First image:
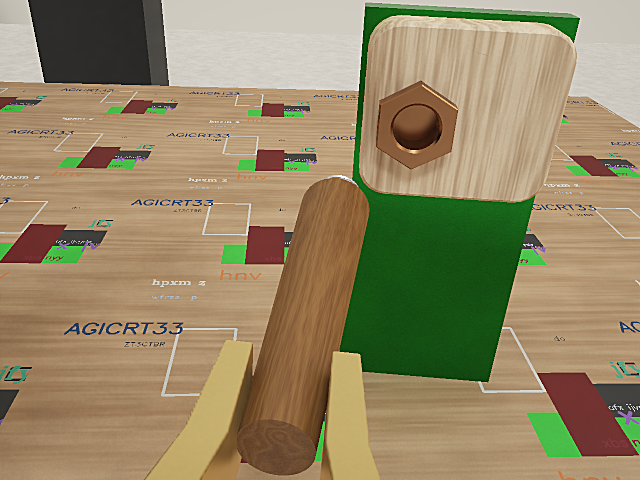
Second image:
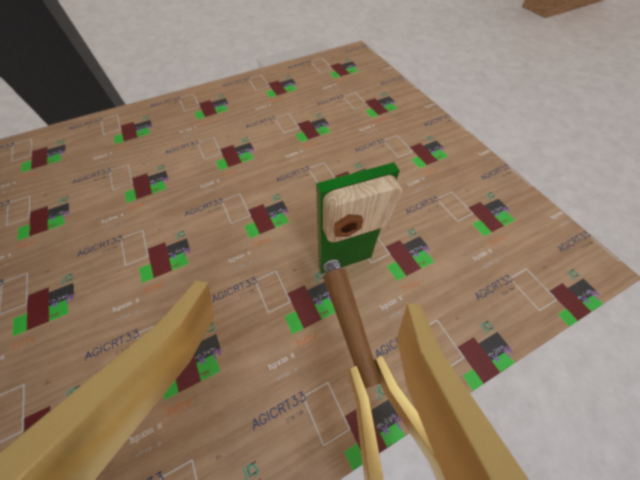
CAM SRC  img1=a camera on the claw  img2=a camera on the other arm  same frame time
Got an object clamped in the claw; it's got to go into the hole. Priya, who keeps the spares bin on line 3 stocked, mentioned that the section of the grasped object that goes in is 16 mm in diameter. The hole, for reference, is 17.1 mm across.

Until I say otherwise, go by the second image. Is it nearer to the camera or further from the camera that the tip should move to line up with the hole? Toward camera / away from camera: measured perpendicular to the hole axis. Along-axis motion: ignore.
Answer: nearer

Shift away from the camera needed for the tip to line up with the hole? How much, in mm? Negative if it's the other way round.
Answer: -11

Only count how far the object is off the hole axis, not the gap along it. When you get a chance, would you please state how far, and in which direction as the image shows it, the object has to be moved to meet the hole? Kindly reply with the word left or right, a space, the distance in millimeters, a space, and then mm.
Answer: right 30 mm

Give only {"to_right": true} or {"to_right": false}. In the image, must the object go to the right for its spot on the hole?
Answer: {"to_right": true}

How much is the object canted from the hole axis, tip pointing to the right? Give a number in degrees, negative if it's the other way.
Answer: 3

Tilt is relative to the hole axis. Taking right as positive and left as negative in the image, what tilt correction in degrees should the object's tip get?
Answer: -3°
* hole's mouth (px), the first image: (416, 128)
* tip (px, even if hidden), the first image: (338, 194)
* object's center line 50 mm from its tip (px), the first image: (319, 272)
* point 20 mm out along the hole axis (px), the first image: (420, 148)
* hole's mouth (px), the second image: (349, 228)
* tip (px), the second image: (330, 263)
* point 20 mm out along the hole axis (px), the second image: (357, 245)
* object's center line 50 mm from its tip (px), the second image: (347, 313)
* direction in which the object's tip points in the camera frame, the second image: [-0.27, -0.83, 0.48]
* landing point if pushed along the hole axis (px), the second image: (323, 245)
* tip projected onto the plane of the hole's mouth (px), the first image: (341, 171)
